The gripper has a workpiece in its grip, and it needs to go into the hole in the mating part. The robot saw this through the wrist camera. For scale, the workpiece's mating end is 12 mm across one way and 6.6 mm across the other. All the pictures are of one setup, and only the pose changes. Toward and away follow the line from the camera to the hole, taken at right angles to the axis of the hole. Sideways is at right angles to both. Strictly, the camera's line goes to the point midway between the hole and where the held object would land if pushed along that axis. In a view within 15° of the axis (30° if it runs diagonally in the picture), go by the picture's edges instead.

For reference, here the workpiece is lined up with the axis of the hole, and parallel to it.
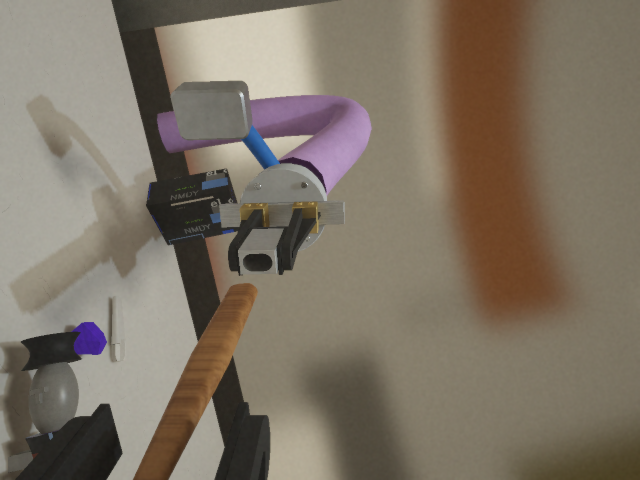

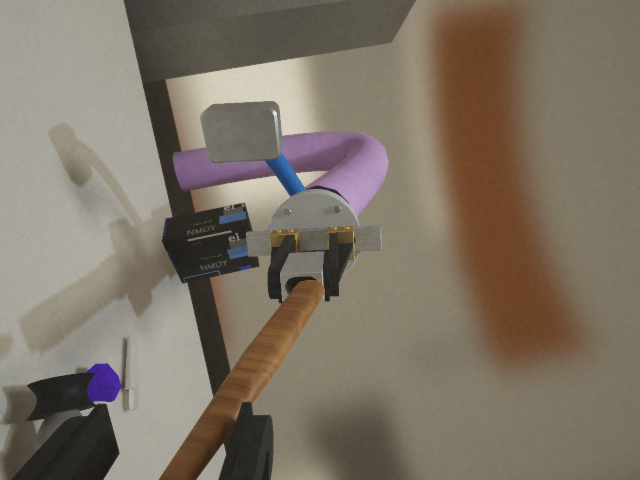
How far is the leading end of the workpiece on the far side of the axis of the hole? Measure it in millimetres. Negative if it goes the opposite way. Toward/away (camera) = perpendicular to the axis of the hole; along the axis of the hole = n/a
-4

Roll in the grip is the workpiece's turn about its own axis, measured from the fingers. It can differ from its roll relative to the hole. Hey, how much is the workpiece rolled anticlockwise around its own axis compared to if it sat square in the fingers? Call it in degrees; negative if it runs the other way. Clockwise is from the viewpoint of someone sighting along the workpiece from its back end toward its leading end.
1

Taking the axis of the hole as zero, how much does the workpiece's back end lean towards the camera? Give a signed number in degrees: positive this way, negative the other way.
-12

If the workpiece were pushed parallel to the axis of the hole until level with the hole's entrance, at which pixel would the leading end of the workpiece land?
x=314, y=279

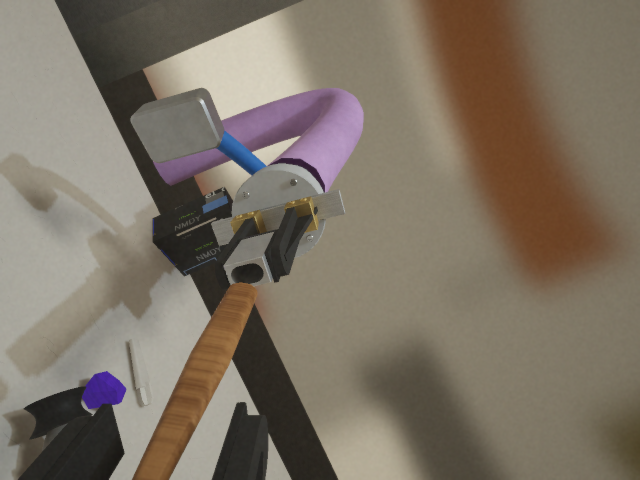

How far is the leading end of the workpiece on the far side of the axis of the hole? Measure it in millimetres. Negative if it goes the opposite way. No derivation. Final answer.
1

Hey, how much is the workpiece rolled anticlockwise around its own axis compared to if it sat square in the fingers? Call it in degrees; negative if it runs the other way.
-13

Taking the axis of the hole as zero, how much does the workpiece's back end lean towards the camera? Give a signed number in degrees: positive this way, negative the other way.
0

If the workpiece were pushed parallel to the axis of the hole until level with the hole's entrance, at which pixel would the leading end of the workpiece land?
x=249, y=278

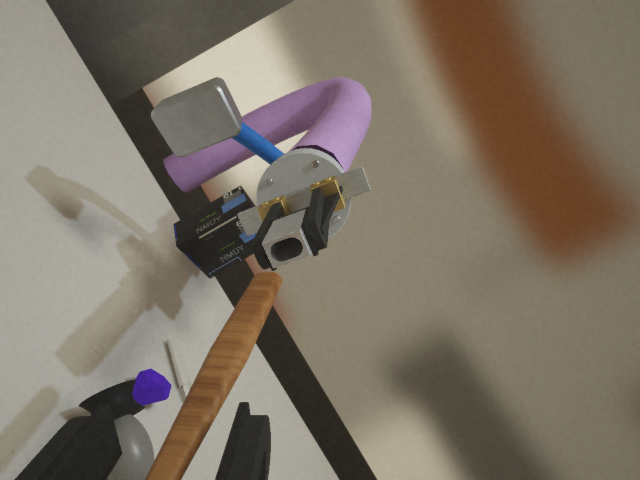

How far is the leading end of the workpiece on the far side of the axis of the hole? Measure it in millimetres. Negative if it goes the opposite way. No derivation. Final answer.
9

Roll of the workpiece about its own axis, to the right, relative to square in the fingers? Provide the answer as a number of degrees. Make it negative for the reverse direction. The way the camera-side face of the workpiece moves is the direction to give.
0

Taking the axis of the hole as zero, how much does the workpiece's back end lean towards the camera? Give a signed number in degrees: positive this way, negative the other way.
-6

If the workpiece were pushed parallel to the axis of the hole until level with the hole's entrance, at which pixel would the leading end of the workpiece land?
x=274, y=265
